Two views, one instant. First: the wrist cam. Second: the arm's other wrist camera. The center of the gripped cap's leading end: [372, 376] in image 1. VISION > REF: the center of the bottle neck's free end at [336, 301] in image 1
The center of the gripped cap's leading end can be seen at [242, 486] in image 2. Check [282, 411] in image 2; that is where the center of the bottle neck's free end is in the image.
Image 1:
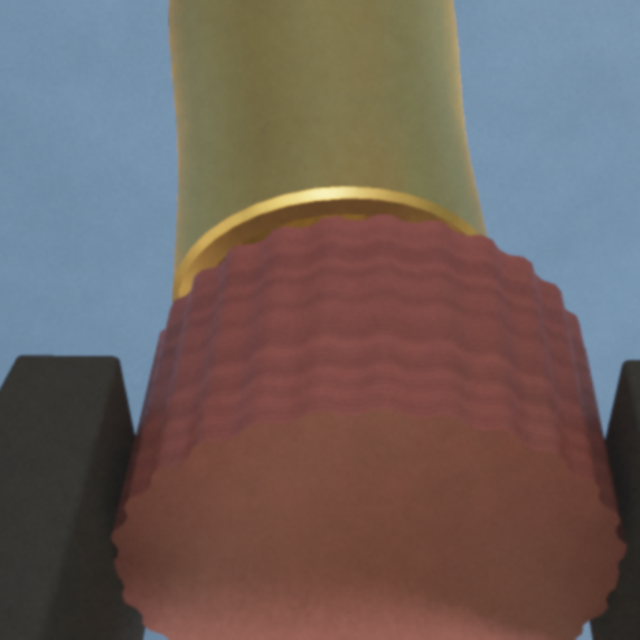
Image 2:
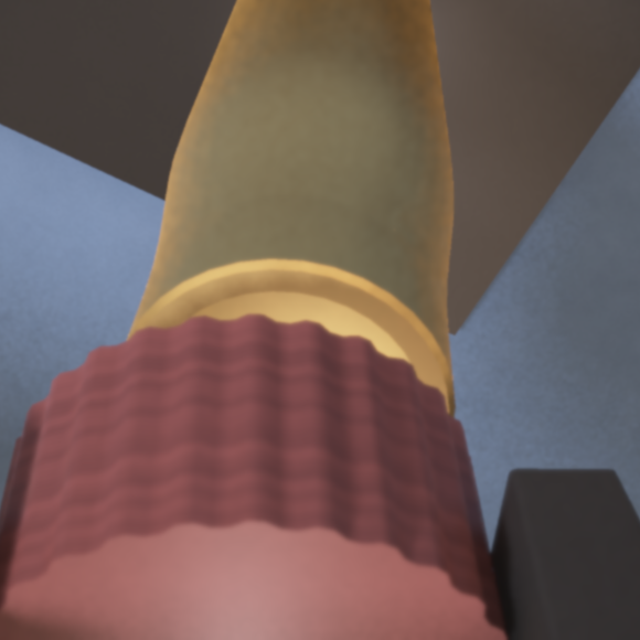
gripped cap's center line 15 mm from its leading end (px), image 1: [370, 552]
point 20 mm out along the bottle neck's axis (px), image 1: [355, 532]
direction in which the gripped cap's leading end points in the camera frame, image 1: [-0.01, -0.60, 0.80]
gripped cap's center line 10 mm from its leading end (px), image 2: [241, 605]
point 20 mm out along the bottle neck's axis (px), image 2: [257, 605]
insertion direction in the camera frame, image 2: [0.08, -0.47, 0.88]
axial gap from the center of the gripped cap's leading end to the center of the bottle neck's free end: 8.1 mm
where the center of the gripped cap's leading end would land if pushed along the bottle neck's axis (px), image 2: [254, 418]
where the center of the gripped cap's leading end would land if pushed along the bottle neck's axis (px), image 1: [363, 293]

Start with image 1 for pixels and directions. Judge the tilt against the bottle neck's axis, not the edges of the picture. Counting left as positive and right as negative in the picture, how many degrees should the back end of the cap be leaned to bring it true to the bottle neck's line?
-5.4°

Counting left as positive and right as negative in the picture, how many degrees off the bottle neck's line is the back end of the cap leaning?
5.4°

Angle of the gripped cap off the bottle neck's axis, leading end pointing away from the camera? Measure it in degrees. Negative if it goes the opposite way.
8.6

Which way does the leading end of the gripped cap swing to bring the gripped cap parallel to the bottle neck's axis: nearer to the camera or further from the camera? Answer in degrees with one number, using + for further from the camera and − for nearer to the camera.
-8.6

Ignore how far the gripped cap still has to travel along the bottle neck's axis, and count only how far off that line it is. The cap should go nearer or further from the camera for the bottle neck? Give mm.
Further, 0.8 mm.

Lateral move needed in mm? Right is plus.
-2.3 mm

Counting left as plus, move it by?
2.3 mm

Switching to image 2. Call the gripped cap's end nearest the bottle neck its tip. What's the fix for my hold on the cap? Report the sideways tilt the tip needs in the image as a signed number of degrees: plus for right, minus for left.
6.6°

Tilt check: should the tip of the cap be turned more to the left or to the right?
right
